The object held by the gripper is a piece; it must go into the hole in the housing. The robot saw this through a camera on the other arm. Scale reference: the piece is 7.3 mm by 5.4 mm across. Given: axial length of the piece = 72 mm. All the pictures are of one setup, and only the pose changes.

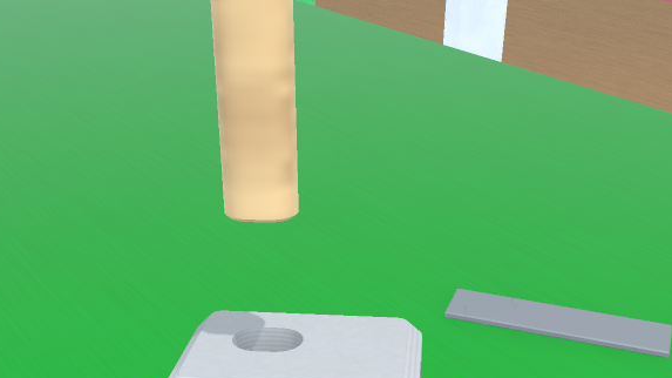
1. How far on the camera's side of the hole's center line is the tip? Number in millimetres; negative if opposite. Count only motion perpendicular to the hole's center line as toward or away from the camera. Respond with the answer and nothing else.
0
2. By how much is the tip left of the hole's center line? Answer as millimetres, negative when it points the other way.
0
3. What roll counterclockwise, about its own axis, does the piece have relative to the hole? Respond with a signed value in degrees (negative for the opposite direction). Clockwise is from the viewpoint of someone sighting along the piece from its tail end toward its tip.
0.0
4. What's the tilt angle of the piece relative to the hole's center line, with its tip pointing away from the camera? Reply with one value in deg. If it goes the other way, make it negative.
0.0
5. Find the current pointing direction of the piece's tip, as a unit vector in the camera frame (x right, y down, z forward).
[0.02, 0.89, 0.45]

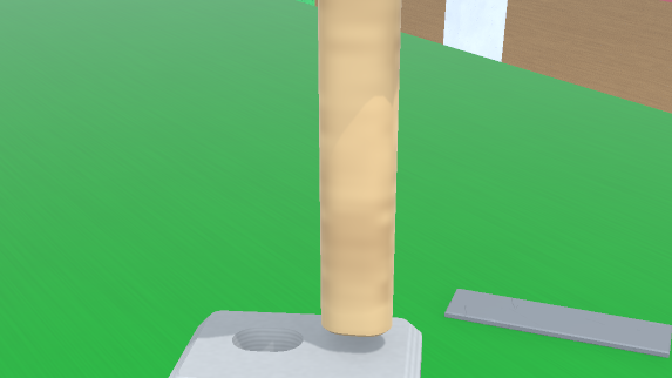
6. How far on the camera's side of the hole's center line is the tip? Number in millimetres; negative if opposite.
+1
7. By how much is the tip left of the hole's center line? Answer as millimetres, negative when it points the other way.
-9
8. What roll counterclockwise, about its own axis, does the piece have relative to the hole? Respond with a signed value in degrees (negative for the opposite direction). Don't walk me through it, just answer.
-4.1
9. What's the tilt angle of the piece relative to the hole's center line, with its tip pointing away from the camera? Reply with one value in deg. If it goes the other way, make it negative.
0.0
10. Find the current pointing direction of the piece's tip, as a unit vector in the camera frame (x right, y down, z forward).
[0.02, 0.89, 0.45]

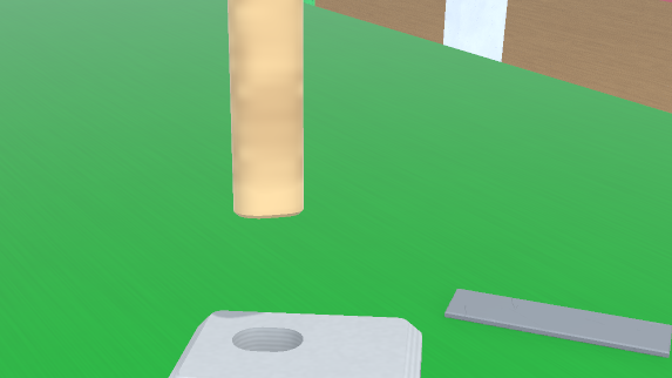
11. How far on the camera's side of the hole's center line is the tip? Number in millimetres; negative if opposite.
-5
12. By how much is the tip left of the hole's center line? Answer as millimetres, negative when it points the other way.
-1
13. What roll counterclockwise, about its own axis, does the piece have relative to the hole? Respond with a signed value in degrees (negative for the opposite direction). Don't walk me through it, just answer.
+27.8
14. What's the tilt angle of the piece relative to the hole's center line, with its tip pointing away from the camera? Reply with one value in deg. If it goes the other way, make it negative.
-6.6
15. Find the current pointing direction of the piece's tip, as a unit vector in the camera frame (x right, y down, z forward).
[0.00, 0.94, 0.34]

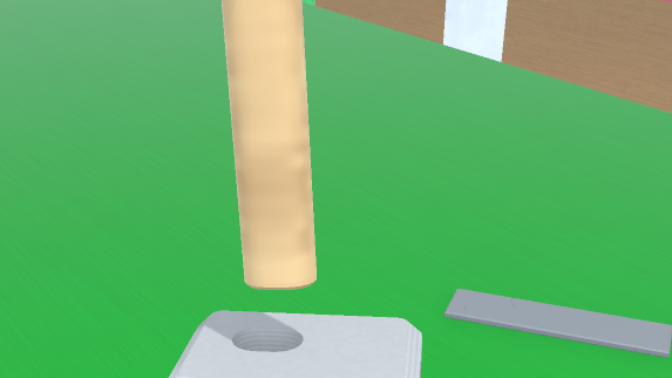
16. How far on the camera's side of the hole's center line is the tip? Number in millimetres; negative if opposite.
+1
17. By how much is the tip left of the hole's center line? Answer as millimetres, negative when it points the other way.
-2
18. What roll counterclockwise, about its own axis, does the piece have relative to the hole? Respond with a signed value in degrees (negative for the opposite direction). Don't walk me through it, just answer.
-2.7
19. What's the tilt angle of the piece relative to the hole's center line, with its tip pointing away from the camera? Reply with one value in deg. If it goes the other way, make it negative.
-6.2
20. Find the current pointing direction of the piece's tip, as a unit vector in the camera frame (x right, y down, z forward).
[0.06, 0.94, 0.35]

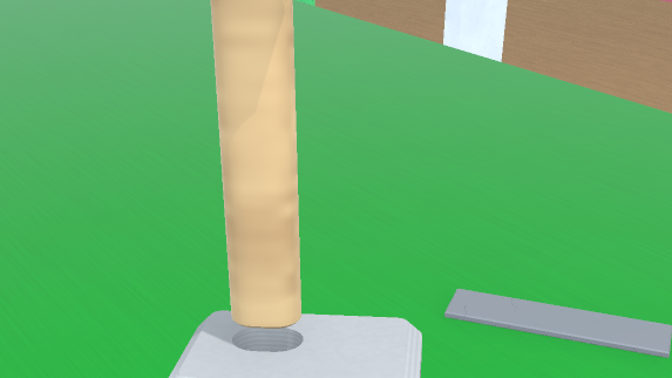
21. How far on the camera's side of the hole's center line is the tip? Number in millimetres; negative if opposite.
0
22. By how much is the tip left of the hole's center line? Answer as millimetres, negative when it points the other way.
0
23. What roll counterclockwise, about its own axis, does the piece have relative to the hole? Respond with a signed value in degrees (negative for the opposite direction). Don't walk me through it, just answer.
0.0
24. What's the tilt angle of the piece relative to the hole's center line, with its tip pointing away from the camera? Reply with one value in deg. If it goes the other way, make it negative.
0.0
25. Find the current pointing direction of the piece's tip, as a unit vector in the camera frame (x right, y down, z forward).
[0.02, 0.89, 0.45]

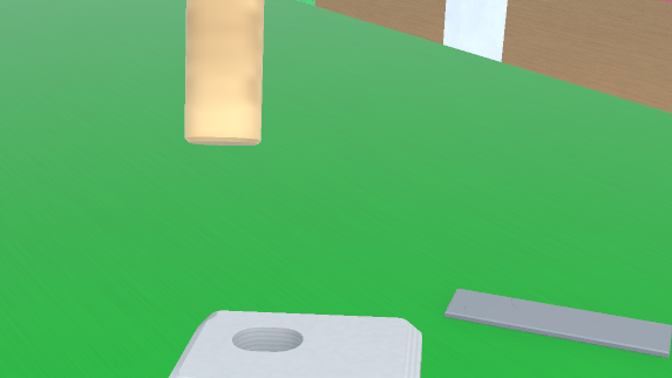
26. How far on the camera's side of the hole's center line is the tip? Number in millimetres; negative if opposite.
-1
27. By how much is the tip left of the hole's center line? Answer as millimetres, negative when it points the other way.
+3
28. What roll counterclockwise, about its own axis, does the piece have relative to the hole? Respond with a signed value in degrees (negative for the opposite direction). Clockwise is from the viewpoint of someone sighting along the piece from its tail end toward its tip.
0.0
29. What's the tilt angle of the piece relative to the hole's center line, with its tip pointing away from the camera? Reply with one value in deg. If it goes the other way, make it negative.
-18.4
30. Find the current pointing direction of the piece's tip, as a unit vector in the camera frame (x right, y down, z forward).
[-0.03, 0.99, 0.14]

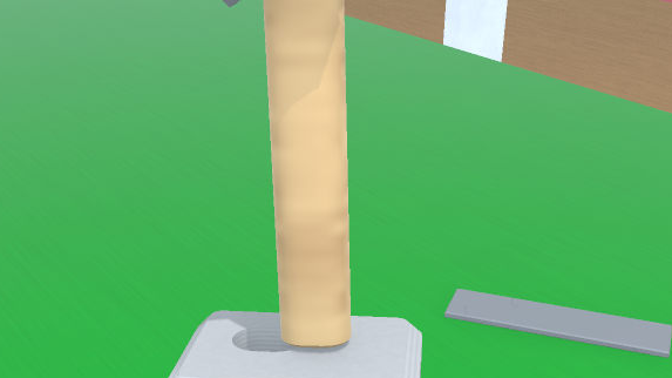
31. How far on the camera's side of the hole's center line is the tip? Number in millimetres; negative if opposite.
+1
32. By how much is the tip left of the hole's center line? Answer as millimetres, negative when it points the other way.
-5
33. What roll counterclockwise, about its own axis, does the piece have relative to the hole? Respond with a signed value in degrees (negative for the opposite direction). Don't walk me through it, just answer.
0.0
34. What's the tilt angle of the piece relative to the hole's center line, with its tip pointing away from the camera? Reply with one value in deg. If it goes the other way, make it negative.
-4.2
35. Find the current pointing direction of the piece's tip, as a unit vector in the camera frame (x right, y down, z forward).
[0.04, 0.92, 0.38]

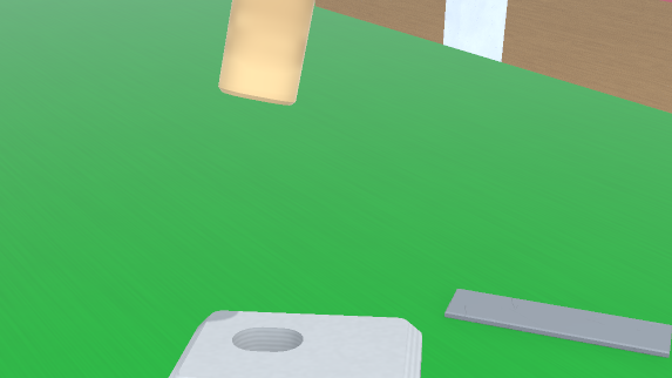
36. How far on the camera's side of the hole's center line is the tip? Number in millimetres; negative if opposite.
0
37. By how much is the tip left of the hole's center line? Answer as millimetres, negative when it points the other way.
0
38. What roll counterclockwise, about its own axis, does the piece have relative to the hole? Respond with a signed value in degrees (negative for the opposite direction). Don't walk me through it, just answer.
+22.6
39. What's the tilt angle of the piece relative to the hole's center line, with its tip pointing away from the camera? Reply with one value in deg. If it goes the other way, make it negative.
-6.9
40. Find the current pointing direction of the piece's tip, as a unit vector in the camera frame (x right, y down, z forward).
[-0.20, 0.93, 0.32]
